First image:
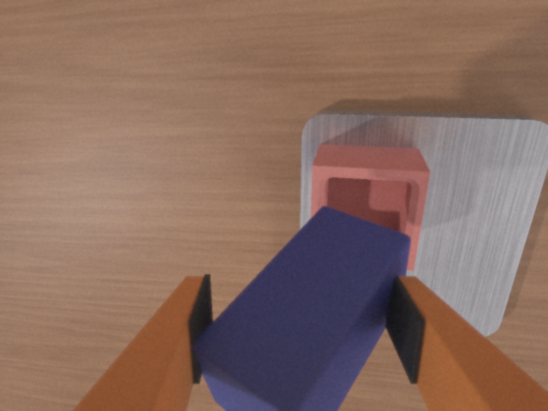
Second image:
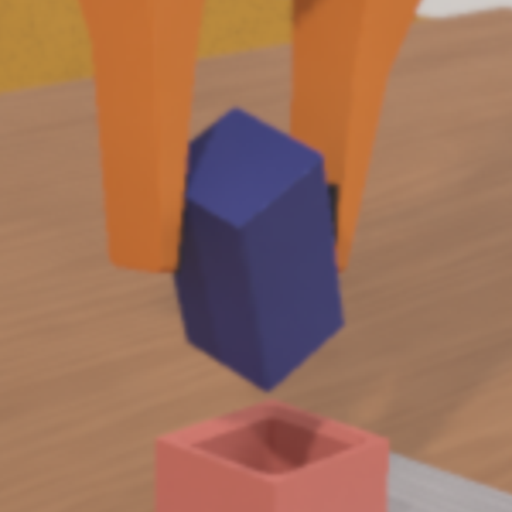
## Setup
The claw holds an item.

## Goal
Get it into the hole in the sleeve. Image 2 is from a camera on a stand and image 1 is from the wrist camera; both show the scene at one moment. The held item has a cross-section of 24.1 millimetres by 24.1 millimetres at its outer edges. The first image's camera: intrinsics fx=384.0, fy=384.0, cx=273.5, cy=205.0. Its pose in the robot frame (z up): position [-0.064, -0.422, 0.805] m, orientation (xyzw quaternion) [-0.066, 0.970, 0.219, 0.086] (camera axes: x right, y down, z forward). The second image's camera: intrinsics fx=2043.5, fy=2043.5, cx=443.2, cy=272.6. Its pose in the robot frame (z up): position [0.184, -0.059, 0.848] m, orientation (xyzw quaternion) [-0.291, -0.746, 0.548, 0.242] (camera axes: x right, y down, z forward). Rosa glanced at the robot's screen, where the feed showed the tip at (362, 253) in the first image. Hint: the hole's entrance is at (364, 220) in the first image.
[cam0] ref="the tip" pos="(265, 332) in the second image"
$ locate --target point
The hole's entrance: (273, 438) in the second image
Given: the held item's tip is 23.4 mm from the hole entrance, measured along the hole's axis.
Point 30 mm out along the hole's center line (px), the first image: (366, 273)
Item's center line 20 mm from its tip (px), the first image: (322, 306)
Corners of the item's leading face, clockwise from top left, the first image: (321, 203), (412, 235), (402, 301), (324, 266)
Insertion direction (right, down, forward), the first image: [0.20, -0.41, 0.89]
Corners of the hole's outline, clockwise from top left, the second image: (183, 438), (272, 407), (361, 439), (274, 472)
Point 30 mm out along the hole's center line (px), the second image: (275, 302)
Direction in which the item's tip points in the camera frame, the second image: [0.05, 0.69, 0.73]
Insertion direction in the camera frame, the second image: [-0.04, 0.96, 0.28]
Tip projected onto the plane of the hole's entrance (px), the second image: (263, 437)
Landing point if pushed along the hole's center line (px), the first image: (361, 214)
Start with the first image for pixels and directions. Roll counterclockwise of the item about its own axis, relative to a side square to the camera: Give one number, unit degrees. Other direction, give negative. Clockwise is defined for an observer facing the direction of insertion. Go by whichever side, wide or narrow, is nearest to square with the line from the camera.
23
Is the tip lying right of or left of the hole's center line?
Left
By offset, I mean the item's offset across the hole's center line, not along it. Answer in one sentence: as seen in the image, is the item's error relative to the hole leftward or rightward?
Its error is leftward.
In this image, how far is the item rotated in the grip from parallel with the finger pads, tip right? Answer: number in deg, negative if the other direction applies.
37
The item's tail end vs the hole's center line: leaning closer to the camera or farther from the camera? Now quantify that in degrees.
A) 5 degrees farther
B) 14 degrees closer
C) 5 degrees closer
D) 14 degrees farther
D
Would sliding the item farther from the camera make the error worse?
No
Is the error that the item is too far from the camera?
No
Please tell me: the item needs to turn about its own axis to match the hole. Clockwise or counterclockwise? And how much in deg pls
0 degrees
